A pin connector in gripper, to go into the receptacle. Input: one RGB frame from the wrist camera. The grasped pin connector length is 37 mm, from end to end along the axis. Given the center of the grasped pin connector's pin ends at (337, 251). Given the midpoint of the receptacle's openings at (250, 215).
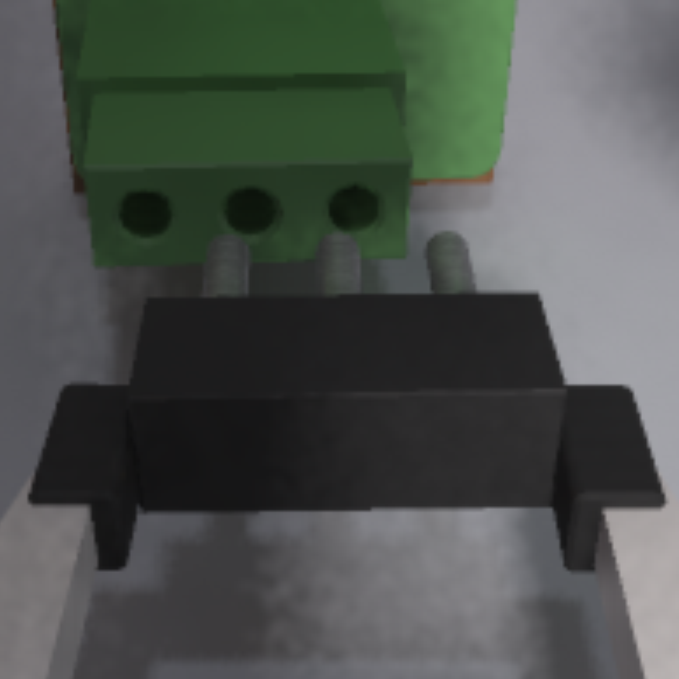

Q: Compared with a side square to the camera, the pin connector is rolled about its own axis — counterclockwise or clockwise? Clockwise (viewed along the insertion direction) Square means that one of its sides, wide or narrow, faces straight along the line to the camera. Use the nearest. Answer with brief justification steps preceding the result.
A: Across its leading end, its midline runs from (208, 253) to (466, 249)
Square to the camera, that would run from (209, 258) to (466, 245)
So it's rolled about 2° clockwise
Final answer: clockwise
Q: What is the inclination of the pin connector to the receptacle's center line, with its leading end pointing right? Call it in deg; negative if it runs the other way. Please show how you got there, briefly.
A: Leading end at (337, 251)
30 mm back along its center line: (345, 411)
If it were straight, that would be at (368, 412)
The difference has a component of 23.1 px left
At about 10.98 px/mm, that's 23.1 / 10.98 = 2.1 mm
Its tail end leans asin(2.1 / 30) = 4° that way, so its leading end points right
Final answer: 4
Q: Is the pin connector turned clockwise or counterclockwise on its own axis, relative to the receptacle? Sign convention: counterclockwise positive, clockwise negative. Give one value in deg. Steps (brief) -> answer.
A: Across its leading end, its midline runs from (208, 253) to (466, 249)
Matched to the receptacle, that would run from (208, 251) to (465, 252)
So it's rolled about 1° counterclockwise
Final answer: 1
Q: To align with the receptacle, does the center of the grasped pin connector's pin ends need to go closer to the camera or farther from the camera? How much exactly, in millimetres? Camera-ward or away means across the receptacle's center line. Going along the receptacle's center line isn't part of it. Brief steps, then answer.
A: Leading end at (337, 251), receptacle at (250, 215)
Gap along the axis ≈ 8.7 mm
Pushed straight in, it lands at (330, 215)
Its miss has a component of 11.0 px farther from the camera
Scale that way ≈ 7.8 px/mm
Offset = 11.0 / 7.8 = 1.4 mm
Final answer: 1.4 mm closer
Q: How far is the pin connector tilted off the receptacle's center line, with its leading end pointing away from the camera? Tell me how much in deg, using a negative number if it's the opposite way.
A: 1
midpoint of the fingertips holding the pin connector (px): (345, 421)
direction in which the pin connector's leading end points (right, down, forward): [-0.01, -0.59, 0.81]
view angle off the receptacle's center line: 27°
